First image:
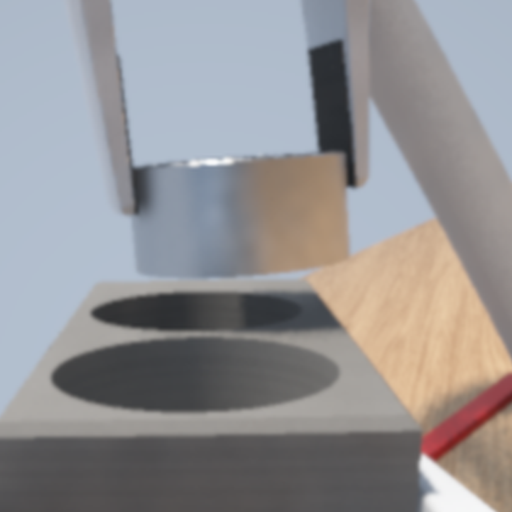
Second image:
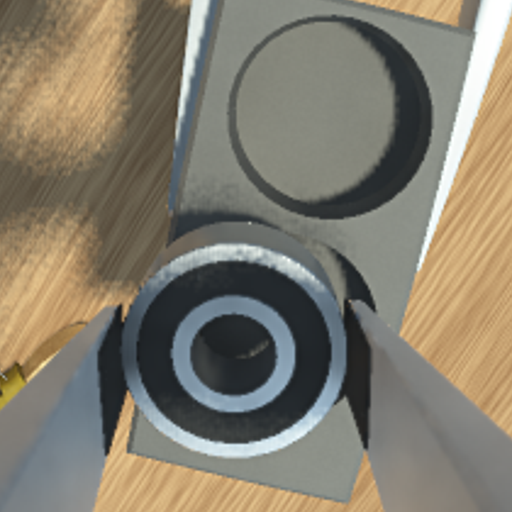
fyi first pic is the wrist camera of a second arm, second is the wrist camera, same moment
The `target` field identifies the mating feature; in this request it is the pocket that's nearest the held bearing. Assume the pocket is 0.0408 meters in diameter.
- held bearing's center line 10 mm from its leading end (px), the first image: (238, 207)
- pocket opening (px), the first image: (196, 308)
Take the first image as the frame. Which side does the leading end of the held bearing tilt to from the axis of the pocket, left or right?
right
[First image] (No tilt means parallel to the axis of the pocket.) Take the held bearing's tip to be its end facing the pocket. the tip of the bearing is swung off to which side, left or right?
right
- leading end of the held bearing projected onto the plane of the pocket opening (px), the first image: (243, 310)
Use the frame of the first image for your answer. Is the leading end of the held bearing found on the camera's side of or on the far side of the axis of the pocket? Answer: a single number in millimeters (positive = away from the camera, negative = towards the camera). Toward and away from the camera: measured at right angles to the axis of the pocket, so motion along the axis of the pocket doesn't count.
-2
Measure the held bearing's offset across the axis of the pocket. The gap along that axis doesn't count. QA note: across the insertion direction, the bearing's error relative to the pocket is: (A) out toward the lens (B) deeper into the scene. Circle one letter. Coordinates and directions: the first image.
A
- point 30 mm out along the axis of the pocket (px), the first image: (193, 152)
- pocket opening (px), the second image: (279, 329)
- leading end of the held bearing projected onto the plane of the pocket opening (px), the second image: (240, 309)
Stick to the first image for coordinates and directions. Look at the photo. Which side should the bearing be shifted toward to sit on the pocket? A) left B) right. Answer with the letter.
A
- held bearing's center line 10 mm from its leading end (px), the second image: (235, 338)
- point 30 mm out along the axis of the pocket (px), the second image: (273, 379)
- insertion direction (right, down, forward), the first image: [0.01, 0.96, 0.29]
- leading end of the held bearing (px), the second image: (236, 322)
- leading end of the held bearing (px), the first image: (242, 260)
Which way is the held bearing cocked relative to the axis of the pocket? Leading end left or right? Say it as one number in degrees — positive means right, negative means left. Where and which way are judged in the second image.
-4
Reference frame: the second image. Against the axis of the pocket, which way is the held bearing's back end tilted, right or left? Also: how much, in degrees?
4 deg right
